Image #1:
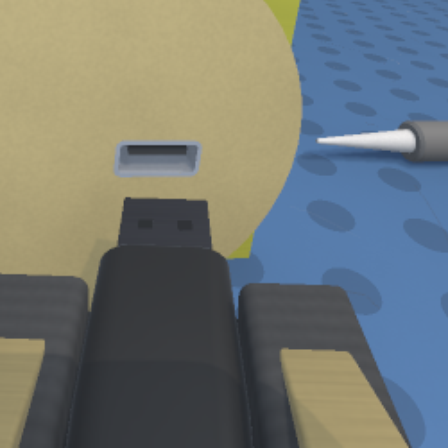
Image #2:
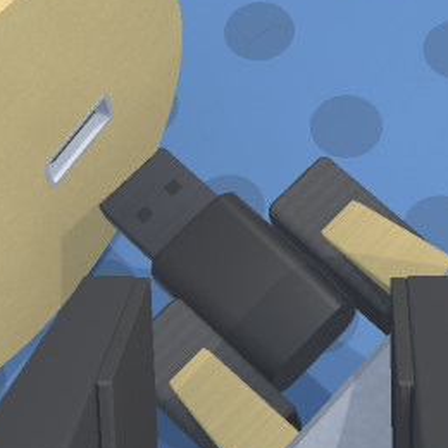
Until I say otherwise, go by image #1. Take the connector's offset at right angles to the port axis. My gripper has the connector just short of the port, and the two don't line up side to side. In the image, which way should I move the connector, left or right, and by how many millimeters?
Right, 1.2 mm
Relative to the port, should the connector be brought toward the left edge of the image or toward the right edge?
It should be brought toward the right edge.
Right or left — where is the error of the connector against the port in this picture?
Left
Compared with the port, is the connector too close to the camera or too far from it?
Too far
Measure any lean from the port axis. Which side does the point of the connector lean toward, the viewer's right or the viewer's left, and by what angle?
The viewer's right, 11°
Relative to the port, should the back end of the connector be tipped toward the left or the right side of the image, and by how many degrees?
Toward the right side, 11 degrees
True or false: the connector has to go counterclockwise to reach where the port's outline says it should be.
False.
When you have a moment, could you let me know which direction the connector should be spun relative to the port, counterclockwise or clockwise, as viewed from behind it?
Clockwise
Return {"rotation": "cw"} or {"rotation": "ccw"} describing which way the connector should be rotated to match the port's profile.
{"rotation": "cw"}
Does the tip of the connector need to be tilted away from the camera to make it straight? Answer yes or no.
no
